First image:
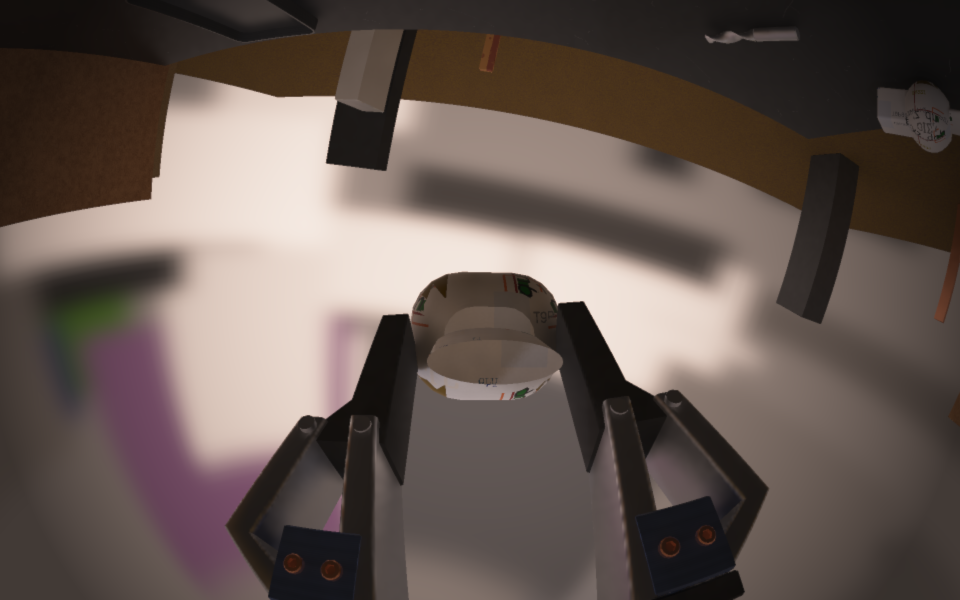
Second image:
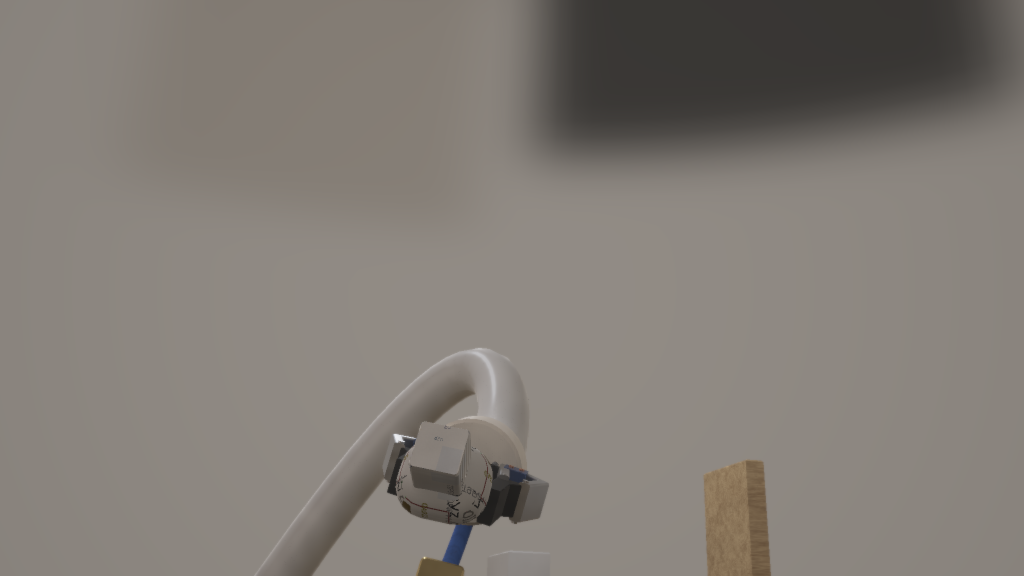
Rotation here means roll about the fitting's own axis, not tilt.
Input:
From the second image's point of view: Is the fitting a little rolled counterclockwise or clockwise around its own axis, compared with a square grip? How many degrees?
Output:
Counterclockwise, 5.2°
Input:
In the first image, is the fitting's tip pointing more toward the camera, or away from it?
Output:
Away
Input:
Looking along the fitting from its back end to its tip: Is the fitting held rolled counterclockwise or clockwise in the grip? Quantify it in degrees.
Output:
Clockwise, 5.2°
